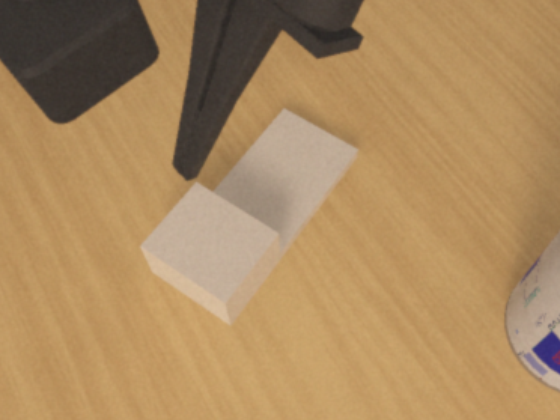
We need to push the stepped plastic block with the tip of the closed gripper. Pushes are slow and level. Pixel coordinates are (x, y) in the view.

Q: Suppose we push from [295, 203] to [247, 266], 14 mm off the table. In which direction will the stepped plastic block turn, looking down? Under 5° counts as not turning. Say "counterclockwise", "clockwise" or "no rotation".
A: clockwise
